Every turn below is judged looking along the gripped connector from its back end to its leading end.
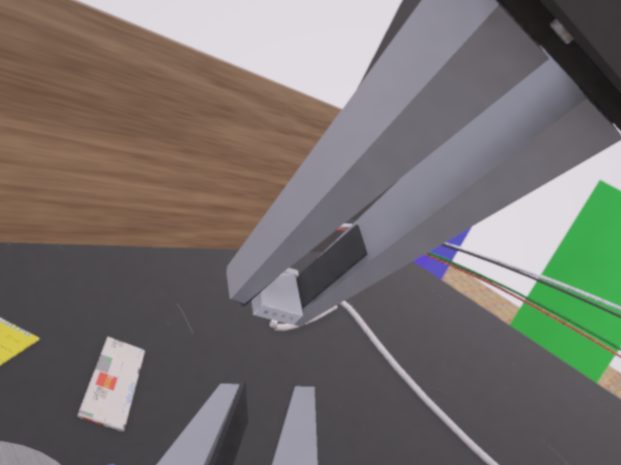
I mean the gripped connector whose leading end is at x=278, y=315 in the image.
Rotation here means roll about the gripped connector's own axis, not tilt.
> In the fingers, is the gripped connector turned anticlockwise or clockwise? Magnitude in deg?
clockwise, 9°
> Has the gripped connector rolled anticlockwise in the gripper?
no
